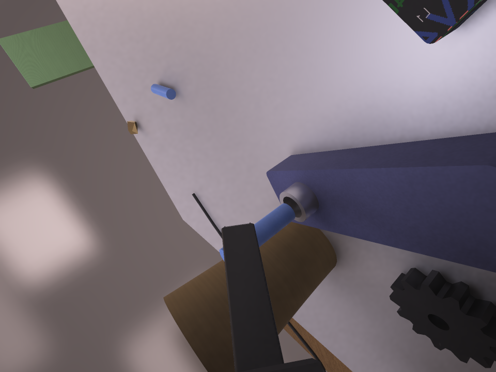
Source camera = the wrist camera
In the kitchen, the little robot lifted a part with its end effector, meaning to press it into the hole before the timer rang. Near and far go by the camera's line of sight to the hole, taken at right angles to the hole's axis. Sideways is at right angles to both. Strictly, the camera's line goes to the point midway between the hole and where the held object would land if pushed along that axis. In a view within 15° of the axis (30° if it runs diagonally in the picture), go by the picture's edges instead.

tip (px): [287, 211]
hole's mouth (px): [292, 207]
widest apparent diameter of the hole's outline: 25 px
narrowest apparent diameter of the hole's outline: 12 px
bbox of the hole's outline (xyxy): [283, 196, 301, 217]
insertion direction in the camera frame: [0.76, -0.52, 0.39]
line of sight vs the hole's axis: 62°
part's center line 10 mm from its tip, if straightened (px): [268, 227]
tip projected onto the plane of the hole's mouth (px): [292, 208]
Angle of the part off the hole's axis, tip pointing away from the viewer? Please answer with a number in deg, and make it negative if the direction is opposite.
6
